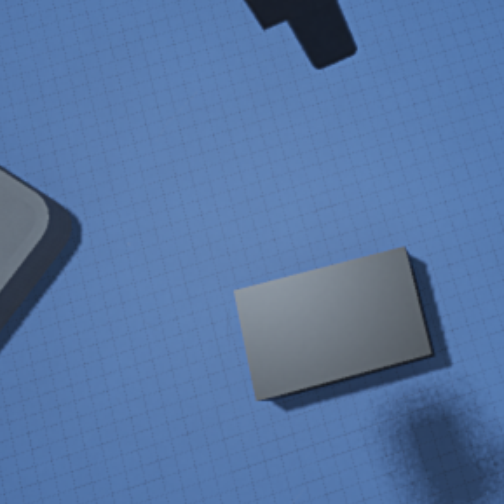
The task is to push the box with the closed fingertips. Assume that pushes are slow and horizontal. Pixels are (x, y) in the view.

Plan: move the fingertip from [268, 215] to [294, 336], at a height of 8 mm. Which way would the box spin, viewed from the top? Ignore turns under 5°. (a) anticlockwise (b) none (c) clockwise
a
